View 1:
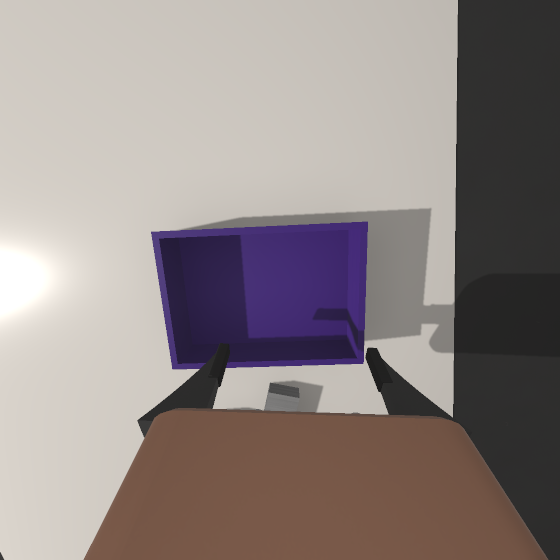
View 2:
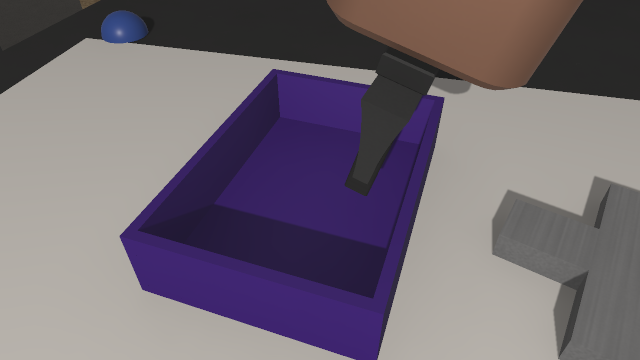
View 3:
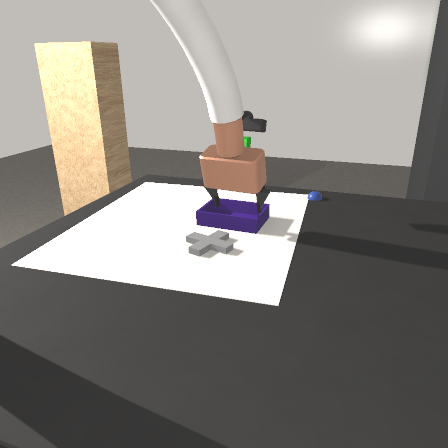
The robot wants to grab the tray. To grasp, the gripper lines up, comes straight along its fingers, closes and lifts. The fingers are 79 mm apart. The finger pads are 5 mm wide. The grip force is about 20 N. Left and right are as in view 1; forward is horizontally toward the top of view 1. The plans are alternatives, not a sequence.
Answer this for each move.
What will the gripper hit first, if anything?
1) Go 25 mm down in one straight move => The tray
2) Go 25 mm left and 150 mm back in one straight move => Nothing
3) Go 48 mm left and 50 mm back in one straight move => Nothing
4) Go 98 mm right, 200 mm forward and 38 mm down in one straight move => The tray
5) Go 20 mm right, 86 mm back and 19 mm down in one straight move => Nothing
